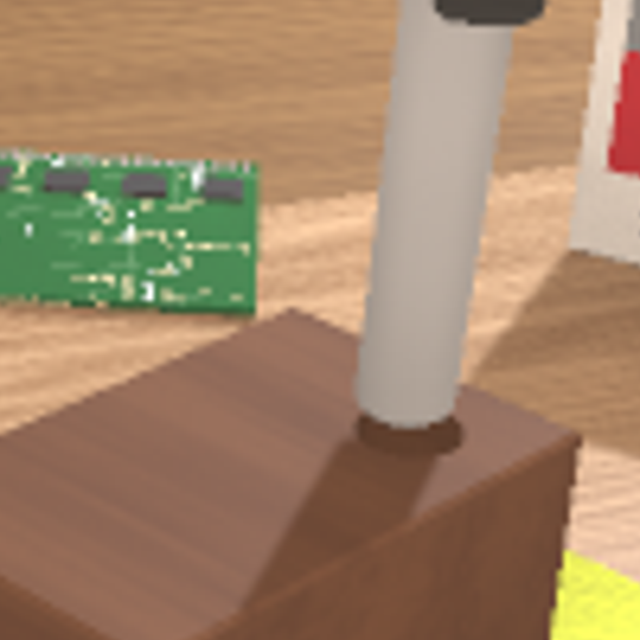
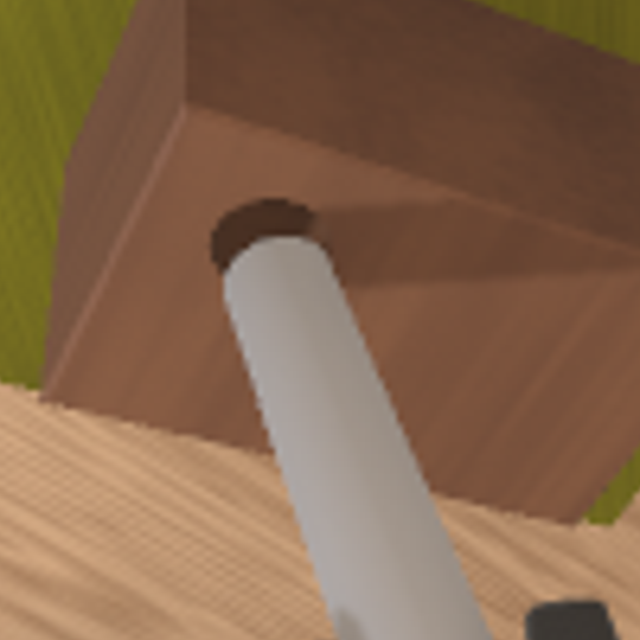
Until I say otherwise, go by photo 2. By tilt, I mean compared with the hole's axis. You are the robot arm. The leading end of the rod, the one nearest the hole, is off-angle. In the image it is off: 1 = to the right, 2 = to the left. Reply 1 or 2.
2
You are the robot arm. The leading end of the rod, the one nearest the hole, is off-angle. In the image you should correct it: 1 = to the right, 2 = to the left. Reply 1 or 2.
1
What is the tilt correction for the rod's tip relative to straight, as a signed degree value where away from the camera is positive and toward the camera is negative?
-4°
